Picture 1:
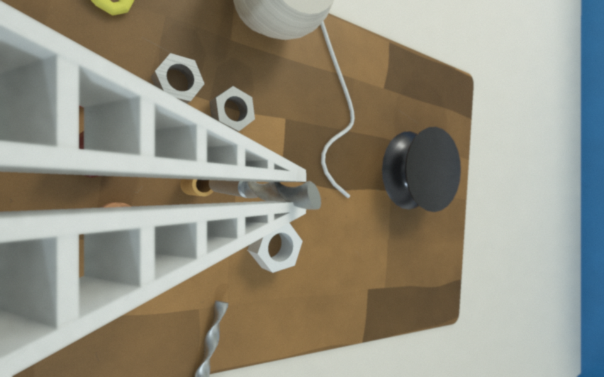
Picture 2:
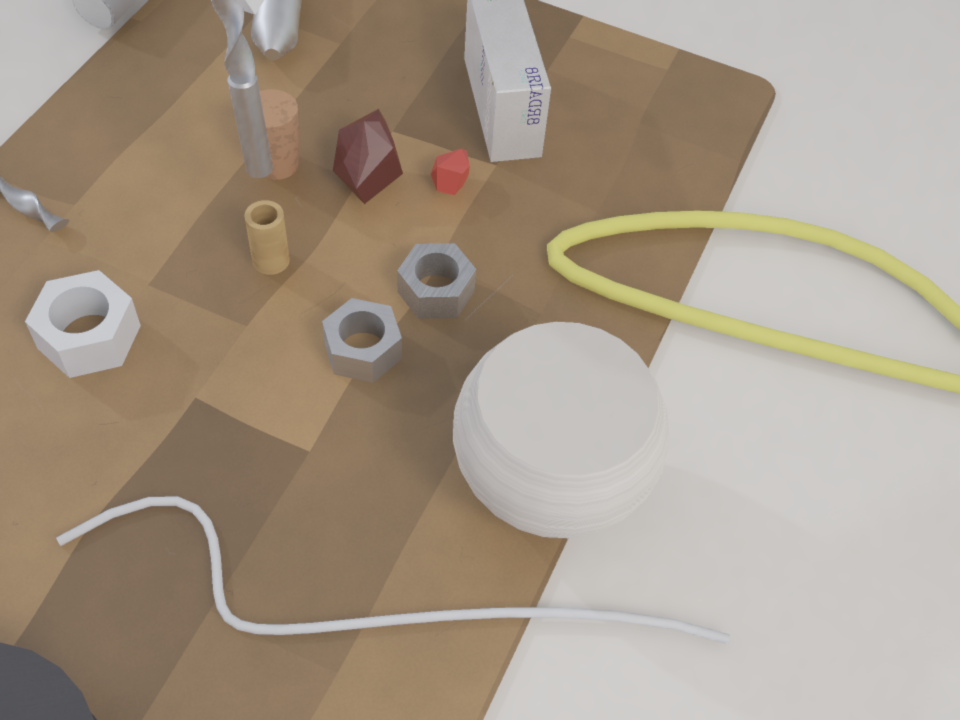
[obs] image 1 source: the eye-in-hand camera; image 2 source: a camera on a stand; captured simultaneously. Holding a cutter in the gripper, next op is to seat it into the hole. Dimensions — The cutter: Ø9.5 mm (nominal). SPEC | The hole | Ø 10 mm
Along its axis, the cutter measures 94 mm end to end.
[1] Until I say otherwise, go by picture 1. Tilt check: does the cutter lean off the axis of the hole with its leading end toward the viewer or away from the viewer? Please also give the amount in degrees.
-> 1° away

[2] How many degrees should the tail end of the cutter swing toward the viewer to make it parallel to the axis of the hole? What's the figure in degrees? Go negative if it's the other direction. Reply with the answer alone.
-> -1

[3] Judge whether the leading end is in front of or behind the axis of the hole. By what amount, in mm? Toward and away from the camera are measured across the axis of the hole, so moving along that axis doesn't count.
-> 0.6 mm in front

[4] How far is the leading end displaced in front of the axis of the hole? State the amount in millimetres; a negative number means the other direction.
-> 0.6

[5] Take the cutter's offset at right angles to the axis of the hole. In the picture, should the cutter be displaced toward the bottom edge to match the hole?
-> Yes

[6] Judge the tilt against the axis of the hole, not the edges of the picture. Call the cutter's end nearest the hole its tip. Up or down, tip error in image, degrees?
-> Up 2°

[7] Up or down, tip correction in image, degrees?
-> Down 2°

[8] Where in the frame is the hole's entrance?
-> (204, 184)

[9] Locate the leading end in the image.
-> (216, 183)

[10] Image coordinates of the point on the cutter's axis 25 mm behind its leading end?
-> (234, 185)

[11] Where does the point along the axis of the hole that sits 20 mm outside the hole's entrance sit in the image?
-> (215, 184)

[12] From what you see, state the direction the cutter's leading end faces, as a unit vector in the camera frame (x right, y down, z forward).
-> [-0.53, -0.06, 0.85]

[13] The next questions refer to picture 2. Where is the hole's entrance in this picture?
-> (264, 214)

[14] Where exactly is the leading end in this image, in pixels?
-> (259, 170)

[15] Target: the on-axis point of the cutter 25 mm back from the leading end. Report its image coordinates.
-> (249, 116)

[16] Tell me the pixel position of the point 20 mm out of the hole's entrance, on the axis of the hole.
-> (258, 177)

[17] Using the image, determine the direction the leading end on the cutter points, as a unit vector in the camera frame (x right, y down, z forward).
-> [-0.02, 0.59, 0.81]

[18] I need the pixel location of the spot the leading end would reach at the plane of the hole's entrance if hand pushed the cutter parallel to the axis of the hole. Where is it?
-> (266, 214)

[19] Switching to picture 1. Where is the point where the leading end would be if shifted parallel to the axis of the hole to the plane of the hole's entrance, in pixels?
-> (203, 183)

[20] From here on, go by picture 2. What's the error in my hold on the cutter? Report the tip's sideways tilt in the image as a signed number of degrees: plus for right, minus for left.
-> 2°

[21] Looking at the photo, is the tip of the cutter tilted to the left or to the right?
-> To the right.
